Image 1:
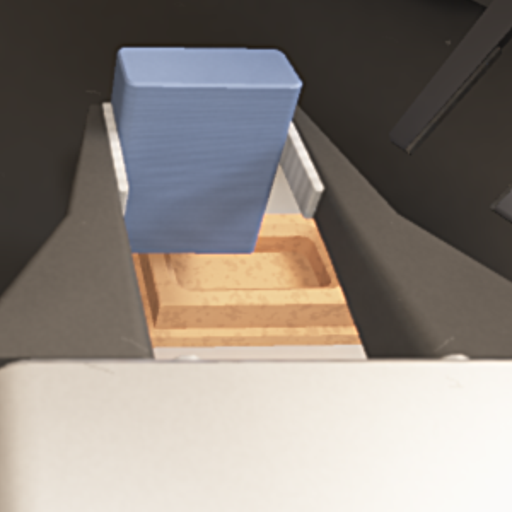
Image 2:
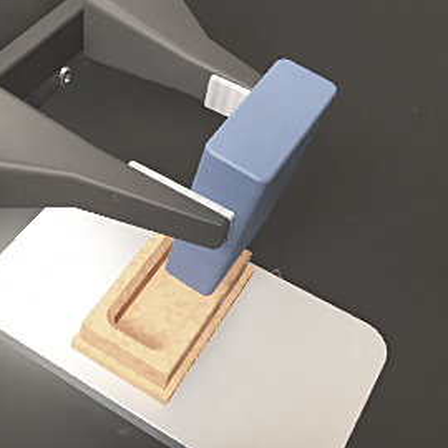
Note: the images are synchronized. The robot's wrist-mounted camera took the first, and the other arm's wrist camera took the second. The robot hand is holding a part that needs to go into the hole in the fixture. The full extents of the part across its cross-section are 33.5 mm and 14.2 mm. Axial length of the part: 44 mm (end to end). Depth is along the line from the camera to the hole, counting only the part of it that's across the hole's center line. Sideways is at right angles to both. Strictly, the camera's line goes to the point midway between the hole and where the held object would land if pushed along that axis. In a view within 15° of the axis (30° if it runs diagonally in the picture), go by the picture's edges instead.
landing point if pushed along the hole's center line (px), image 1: [170, 243]
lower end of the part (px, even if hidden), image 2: [216, 242]
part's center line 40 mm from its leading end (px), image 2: [268, 130]
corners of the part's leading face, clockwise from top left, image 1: [97, 211], [237, 213], [253, 254], [105, 252]
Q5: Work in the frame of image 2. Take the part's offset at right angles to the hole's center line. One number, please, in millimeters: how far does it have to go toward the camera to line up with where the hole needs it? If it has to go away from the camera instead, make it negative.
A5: +15 mm
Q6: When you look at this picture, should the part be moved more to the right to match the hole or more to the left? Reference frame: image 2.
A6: left
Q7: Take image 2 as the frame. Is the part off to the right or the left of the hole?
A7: It's off to the right.
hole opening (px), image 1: [249, 255]
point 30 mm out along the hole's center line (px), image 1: [280, 157]
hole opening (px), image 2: [170, 285]
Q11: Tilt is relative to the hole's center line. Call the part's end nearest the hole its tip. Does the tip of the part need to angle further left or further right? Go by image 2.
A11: Further right
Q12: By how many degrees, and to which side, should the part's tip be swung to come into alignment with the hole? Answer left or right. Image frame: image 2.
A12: 4 degrees, right
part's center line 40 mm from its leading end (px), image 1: [203, 82]
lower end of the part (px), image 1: [173, 232]
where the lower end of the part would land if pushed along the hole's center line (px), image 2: [214, 250]
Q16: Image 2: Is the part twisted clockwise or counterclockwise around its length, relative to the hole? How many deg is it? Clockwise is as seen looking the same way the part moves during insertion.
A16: clockwise, 1°
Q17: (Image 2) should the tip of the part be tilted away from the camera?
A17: no
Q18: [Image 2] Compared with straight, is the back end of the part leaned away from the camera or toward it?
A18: Toward the camera
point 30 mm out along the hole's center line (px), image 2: [187, 207]
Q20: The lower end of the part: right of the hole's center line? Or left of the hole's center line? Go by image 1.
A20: left
